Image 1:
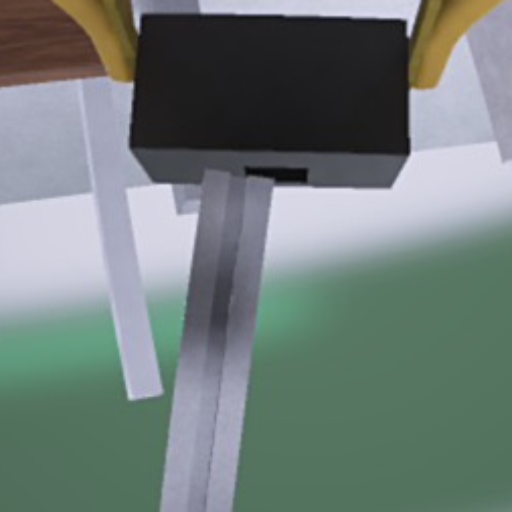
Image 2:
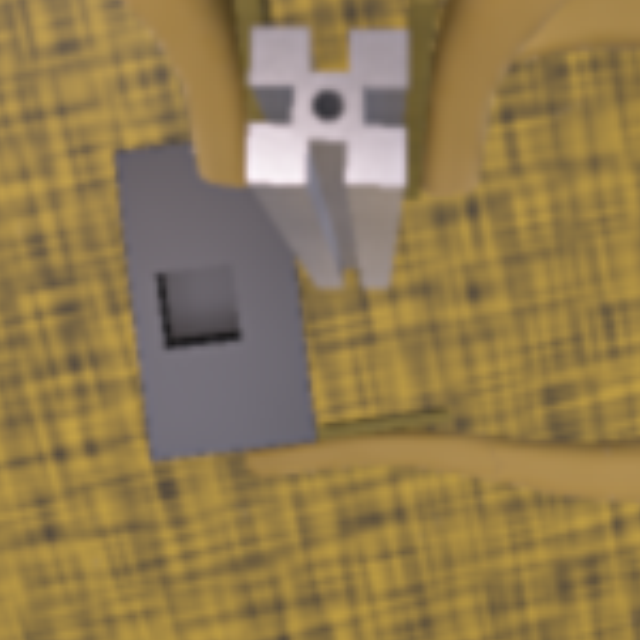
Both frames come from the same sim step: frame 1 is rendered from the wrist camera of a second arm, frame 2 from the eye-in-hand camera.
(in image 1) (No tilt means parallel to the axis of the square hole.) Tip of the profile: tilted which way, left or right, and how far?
6° to the right

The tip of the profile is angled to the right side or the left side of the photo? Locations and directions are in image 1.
It is angled to the right side.

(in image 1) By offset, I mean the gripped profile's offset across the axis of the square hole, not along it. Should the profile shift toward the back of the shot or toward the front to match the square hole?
Toward the back

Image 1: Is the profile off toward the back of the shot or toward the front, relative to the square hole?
Toward the front

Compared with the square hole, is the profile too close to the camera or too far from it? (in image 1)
Too close

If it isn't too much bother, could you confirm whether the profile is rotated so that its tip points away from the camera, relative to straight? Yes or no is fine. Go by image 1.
No

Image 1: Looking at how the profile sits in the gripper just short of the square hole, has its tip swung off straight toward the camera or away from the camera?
Its tip has swung 4° toward the camera.

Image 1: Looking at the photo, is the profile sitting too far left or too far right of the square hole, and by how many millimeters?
Too far left, 6 mm
